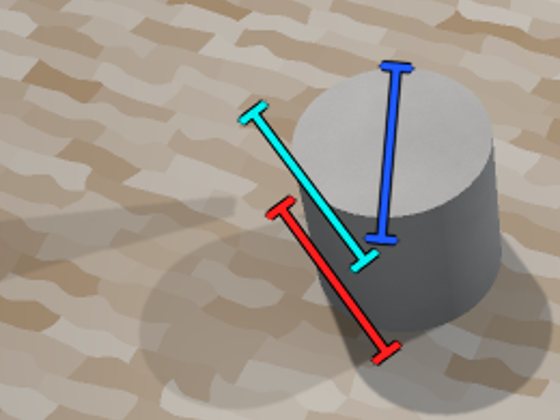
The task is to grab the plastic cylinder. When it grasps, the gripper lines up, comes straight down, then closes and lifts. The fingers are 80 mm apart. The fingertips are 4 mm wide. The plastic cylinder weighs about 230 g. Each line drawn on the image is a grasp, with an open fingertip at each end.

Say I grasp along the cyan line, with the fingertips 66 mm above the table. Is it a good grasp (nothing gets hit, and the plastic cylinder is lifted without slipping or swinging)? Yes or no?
No
